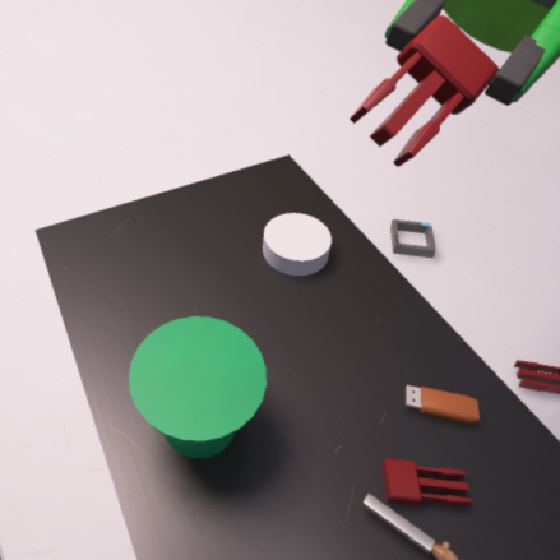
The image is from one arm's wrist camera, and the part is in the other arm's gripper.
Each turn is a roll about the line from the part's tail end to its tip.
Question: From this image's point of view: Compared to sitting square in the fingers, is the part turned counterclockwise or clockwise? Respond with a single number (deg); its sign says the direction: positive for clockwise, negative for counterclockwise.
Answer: +20

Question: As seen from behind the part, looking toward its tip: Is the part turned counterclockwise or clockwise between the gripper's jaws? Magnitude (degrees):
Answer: 20 degrees counterclockwise
